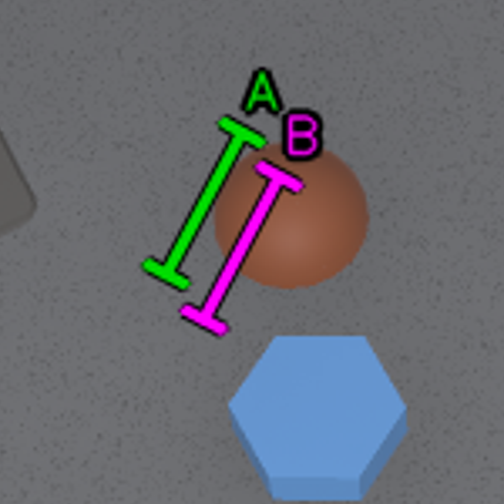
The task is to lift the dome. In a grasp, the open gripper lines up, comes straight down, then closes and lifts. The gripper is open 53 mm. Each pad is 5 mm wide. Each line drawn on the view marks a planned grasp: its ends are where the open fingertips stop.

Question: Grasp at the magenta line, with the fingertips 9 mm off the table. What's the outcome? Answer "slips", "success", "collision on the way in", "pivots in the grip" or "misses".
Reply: collision on the way in
